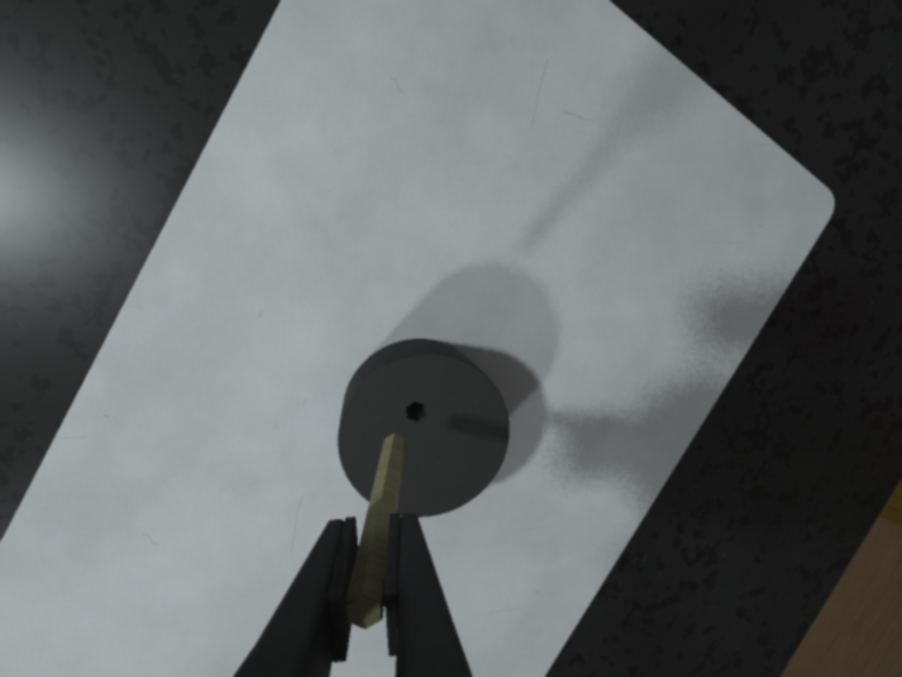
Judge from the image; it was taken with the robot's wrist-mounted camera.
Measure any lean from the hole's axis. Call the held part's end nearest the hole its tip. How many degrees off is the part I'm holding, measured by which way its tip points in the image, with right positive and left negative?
8°

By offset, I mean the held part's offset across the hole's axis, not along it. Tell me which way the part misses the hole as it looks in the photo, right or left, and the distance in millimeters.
Left, 10.0 millimeters

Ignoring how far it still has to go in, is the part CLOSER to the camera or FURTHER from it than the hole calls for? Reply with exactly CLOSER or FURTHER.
CLOSER

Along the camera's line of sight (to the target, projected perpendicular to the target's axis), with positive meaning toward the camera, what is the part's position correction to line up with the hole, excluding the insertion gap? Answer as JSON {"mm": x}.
{"mm": -2.1}
